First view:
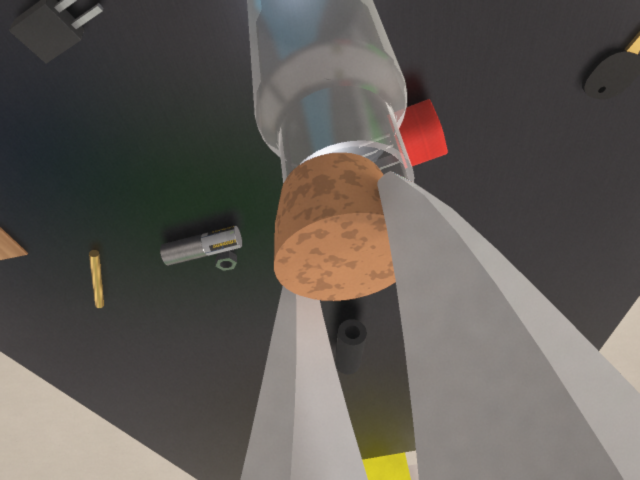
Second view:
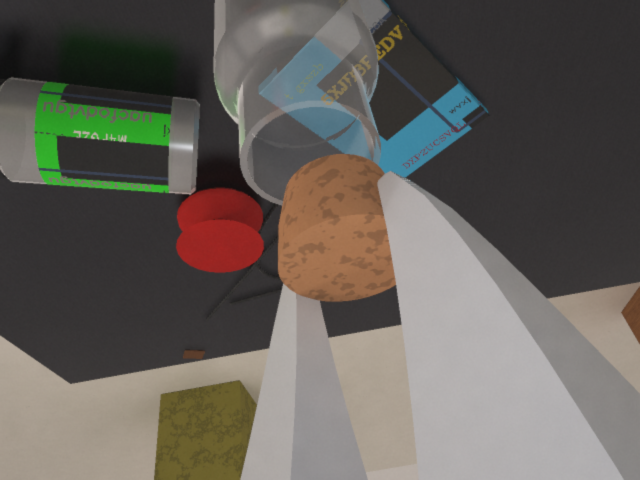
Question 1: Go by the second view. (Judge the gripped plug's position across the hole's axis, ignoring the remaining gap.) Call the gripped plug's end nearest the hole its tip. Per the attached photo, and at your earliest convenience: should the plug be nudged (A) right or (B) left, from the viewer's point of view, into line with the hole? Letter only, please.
B
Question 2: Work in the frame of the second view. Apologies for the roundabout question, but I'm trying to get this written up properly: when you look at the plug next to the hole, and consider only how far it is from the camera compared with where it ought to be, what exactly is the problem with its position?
It's too far from the camera
